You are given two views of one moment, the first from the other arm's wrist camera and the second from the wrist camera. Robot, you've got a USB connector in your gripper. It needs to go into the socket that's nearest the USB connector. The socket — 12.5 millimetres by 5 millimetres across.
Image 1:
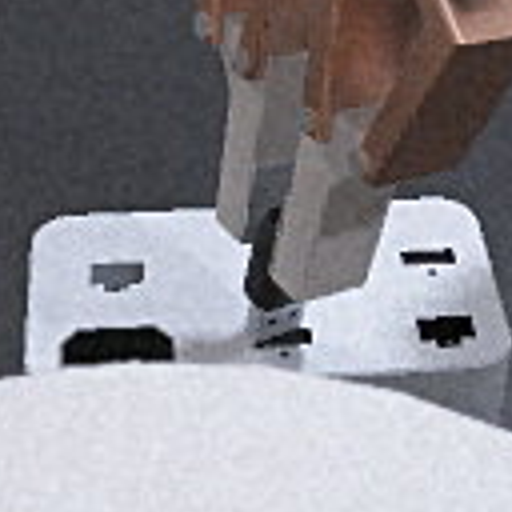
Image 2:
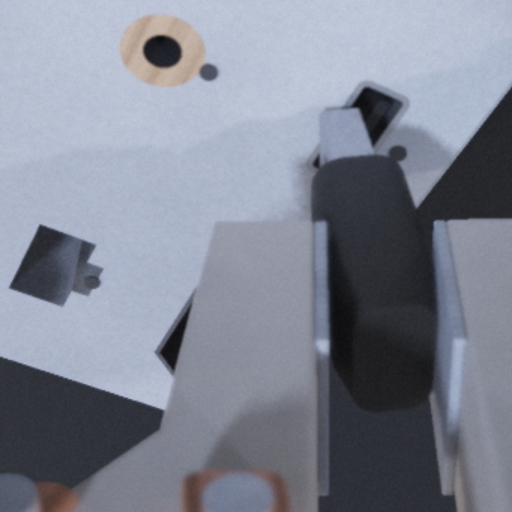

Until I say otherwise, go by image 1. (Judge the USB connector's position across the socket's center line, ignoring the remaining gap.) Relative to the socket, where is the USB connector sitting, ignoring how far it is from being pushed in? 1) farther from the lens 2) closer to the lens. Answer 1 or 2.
1

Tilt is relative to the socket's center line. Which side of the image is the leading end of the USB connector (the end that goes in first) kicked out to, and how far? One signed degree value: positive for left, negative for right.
9°

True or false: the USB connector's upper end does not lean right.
false

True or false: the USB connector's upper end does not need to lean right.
true

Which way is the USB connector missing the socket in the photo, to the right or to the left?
It's missing it to the left.

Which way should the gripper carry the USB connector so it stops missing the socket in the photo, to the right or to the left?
It should carry it to the right.

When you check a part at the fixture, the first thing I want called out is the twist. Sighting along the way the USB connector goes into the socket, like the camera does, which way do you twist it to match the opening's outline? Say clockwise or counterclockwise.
clockwise

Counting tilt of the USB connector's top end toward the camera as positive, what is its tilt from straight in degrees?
3°
